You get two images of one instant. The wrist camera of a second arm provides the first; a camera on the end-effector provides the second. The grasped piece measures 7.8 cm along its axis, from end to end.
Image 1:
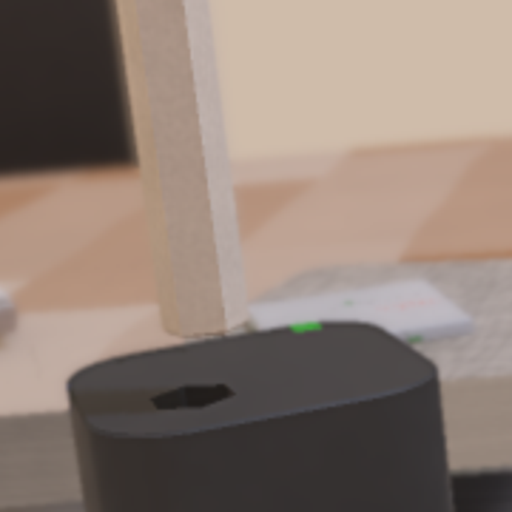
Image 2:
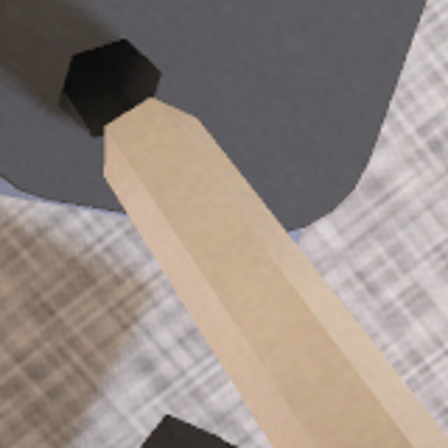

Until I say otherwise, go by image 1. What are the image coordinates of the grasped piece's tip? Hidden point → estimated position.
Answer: (206, 329)
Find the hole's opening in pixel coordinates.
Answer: (192, 396)
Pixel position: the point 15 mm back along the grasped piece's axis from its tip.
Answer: (185, 170)
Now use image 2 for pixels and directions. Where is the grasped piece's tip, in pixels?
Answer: (149, 145)
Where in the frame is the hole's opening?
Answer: (109, 88)
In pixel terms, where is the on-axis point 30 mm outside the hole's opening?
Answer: (226, 255)
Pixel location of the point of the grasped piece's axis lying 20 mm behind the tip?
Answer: (229, 260)
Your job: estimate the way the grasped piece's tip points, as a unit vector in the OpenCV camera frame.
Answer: [-0.13, -0.34, 0.93]
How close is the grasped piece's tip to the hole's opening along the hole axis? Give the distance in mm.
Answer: 6.7 mm
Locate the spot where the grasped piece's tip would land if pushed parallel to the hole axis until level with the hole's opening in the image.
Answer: (126, 112)
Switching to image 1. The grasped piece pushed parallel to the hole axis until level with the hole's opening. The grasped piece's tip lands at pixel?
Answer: (215, 397)
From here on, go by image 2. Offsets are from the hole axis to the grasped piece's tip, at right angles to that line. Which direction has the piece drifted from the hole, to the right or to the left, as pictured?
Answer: It has drifted to the right.
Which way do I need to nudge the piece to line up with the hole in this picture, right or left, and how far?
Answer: Left, 1.5 mm
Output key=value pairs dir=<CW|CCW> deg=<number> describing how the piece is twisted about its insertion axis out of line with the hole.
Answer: dir=CCW deg=16
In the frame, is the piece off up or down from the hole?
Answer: down
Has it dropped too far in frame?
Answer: Yes
